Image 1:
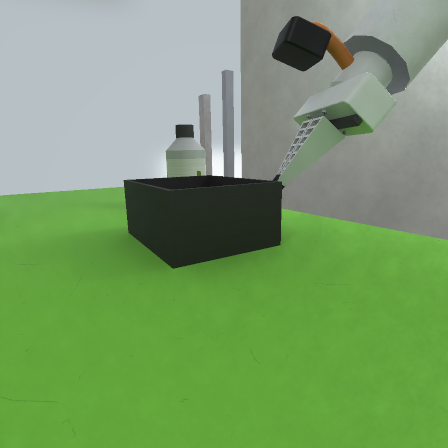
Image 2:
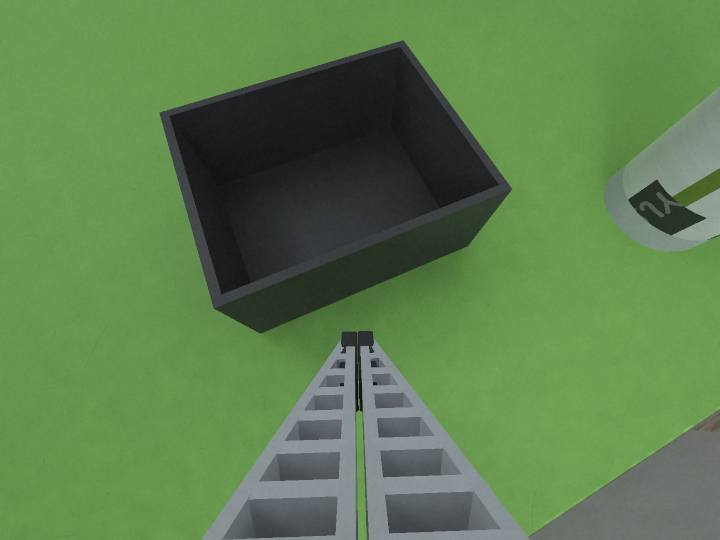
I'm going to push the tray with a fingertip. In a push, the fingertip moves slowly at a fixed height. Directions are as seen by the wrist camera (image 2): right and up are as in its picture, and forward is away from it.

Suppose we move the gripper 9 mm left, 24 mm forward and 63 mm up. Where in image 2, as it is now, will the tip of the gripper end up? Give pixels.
(337, 191)

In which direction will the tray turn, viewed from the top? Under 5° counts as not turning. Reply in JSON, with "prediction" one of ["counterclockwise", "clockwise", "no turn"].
{"prediction": "no turn"}

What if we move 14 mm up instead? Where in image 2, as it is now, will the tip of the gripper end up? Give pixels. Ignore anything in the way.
(357, 306)

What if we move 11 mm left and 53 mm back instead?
(299, 406)
